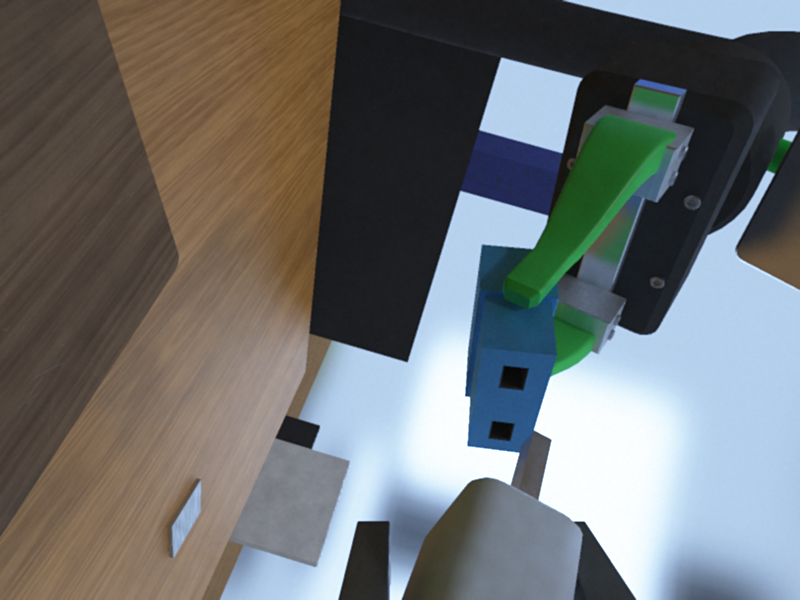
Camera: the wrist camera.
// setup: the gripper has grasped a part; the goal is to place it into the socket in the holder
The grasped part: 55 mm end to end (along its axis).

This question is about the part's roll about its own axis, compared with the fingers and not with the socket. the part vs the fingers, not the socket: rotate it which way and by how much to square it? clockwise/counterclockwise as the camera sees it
counterclockwise, 17°

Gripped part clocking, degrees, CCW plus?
-17°

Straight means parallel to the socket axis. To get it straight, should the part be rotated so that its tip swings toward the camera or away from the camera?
Toward the camera

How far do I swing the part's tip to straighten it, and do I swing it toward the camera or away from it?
6°, toward the camera

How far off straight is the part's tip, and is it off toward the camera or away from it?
6°, away from the camera

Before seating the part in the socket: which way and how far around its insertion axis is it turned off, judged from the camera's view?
clockwise 15°

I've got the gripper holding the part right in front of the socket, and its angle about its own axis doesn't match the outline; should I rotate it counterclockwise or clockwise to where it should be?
Rotate it 15° counterclockwise.

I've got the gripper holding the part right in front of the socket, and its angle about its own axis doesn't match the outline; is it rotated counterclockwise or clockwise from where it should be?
It's rotated 15° clockwise from where it should be.

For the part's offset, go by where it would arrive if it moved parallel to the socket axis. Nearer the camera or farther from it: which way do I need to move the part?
Farther from it.

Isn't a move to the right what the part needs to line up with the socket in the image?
No

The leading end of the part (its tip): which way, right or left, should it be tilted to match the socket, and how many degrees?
Left, 13°

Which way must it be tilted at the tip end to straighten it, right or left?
left

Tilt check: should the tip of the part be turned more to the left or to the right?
left
